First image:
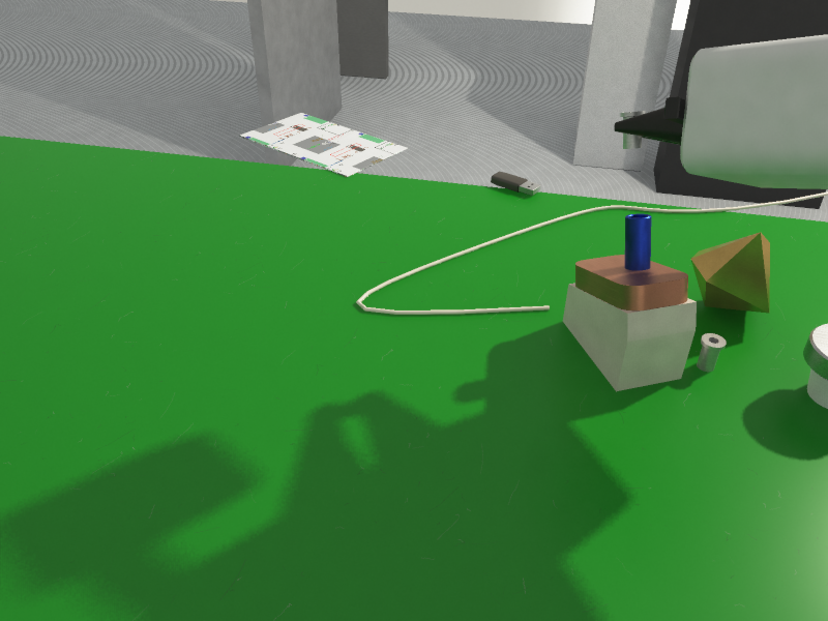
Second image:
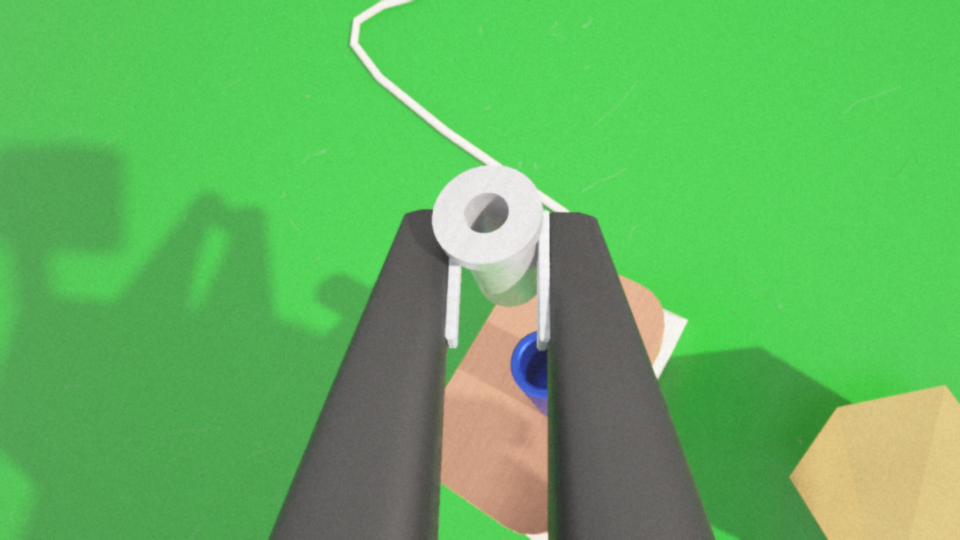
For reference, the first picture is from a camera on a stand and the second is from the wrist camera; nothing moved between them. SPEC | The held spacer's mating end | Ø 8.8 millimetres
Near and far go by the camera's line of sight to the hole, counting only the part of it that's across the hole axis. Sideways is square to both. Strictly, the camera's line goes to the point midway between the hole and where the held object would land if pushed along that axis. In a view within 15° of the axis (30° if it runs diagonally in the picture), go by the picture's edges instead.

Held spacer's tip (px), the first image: (632, 148)
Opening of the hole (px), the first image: (638, 216)
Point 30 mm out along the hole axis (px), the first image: (638, 154)
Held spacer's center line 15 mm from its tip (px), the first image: (632, 116)
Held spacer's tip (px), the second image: (511, 275)
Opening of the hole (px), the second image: (544, 362)
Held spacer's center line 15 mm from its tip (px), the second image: (490, 222)
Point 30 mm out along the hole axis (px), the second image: (513, 309)
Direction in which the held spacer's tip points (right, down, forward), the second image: [0.20, 0.40, 0.89]
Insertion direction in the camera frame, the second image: [0.23, 0.37, 0.90]
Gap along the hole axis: 33.2 mm
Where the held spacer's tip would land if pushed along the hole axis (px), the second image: (545, 342)
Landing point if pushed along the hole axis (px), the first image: (631, 215)
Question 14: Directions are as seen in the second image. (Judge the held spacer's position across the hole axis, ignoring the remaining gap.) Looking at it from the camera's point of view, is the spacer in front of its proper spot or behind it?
behind
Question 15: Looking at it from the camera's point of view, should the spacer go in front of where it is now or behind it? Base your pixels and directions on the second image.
front
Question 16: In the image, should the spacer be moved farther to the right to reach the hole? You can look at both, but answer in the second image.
No
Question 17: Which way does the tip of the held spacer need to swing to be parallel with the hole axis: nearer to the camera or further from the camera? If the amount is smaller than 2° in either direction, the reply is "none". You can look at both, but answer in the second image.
none
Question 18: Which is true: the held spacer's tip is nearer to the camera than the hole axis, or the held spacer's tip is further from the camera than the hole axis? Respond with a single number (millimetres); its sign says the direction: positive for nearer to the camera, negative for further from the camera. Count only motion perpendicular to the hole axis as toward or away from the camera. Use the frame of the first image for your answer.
-2.0
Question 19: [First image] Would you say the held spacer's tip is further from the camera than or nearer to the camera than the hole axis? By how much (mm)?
Further, 2.0 mm
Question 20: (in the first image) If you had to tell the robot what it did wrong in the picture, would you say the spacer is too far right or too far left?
I'd say it's too far left.
